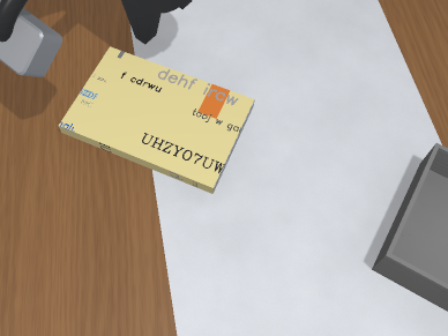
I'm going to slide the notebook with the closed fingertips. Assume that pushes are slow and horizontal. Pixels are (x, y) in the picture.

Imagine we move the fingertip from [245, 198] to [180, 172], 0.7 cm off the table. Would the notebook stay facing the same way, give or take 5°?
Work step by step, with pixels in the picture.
In the picture, it goes mostly left.
The center of mass is at [158, 115].
The push's line passes below the center of mass.
Pushing left, below the center of mass, turns it clockwise.
Answer: No.
